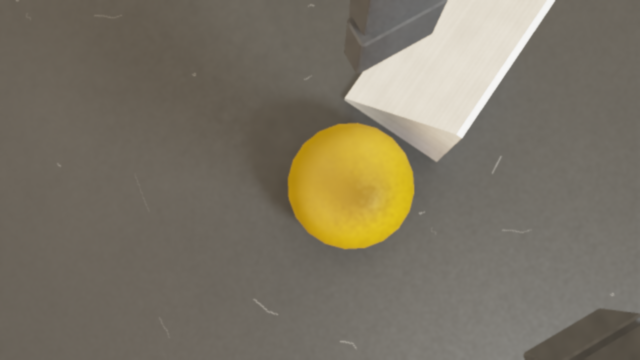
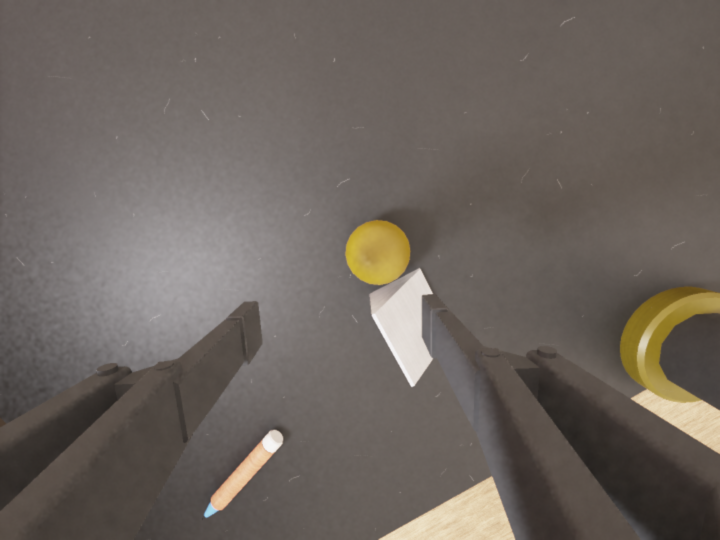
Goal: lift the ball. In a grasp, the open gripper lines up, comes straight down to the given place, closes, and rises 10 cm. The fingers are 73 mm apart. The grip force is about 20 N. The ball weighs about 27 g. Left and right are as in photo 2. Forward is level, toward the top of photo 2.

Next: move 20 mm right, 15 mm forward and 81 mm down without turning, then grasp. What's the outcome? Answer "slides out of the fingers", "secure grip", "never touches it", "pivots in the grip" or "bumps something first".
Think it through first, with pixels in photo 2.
Open fingertips: (322, 258) and (429, 254)
Their height above the table: 26 mm
Way in: clear.
The fingers overlap it by 19 mm from their tips.
Width at the pads: 43 mm
Once gripped, the pads press on it about 10° from head-on.
Weight: about 27 g
Center of mass: (377, 252), 2 mm horizontally from the middle of where it's gripped
The pads can hold that.
Answer: secure grip

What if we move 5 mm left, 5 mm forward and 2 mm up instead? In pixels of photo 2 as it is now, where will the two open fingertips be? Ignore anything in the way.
(248, 314) and (412, 307)

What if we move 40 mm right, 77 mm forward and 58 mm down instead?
(351, 159) and (478, 154)

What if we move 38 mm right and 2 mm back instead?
(345, 326) and (505, 319)

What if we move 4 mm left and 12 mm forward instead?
(250, 298) and (413, 291)
